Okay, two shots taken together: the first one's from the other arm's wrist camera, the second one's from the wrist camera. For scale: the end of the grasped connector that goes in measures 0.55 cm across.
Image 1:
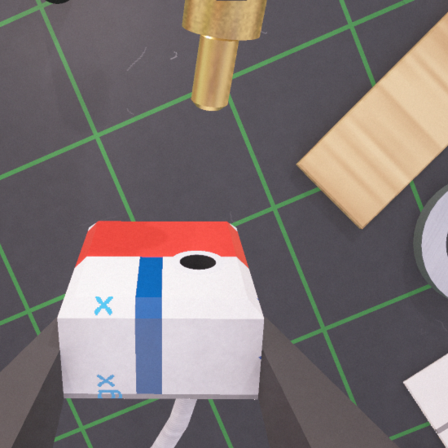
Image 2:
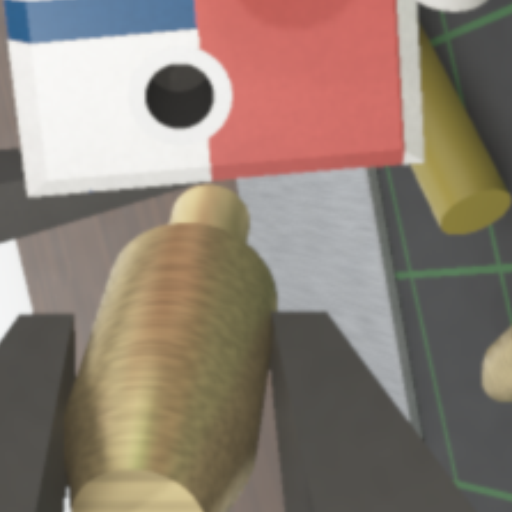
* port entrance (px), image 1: (197,262)
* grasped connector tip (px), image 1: (208,106)
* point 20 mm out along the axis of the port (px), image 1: (200,140)
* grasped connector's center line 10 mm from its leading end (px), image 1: (219,37)
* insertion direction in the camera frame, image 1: [0.00, 0.93, 0.37]
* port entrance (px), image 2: (179,96)
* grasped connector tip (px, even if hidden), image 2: (212,214)
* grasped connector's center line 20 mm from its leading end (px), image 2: (173,378)
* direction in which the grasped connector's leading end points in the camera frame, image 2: [0.15, -0.40, 0.90]
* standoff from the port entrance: 24.7 mm
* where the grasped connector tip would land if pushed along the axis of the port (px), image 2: (204,106)
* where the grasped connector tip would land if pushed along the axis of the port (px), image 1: (203,257)
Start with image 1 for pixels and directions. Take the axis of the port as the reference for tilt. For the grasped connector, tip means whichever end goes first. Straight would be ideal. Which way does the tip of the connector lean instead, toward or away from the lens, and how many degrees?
Away from the lens, 8°
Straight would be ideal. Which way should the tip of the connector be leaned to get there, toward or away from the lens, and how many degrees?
Toward the lens, 8°
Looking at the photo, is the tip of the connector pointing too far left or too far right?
It's pointing too far left.
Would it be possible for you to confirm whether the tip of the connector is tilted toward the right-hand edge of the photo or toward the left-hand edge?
It is tilted toward the left-hand edge.
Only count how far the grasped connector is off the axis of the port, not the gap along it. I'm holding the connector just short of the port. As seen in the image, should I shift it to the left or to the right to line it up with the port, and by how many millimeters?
To the left, 1.0 mm
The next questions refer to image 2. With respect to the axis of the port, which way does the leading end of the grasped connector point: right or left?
right
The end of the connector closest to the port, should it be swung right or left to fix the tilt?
It should be swung left.
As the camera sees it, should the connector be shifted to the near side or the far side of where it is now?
the near side
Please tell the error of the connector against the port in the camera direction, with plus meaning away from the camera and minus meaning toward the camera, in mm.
+1.0 mm
